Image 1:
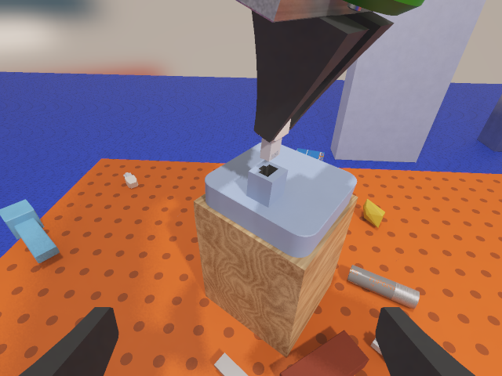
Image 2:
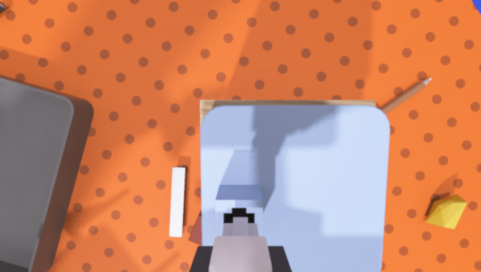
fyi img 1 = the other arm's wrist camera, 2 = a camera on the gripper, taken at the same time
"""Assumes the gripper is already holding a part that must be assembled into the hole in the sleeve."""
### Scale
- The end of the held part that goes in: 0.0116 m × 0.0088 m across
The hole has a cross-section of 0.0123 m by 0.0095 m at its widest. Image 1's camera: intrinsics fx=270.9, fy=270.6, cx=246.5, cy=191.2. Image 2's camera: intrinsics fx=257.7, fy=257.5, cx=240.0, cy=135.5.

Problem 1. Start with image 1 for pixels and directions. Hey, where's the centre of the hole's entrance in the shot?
[268, 170]
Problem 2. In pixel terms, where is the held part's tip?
[269, 156]
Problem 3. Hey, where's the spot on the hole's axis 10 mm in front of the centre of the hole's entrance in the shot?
[270, 156]
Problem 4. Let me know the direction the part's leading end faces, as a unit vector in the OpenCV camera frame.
[-0.07, 0.78, 0.62]
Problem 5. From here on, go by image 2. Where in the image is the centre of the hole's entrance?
[239, 222]
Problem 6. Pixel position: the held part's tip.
[240, 231]
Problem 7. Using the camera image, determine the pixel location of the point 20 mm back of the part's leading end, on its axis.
[240, 266]
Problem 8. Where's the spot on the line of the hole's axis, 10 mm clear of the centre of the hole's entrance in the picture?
[238, 234]
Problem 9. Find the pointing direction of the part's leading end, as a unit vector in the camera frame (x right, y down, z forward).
[0.00, -0.11, 0.99]
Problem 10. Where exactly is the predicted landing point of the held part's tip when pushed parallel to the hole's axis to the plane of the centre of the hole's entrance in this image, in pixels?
[240, 220]
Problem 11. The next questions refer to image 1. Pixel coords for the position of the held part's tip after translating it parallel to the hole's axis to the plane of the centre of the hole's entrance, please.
[267, 169]
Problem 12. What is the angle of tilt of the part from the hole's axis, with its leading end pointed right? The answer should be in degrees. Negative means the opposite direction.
0.0
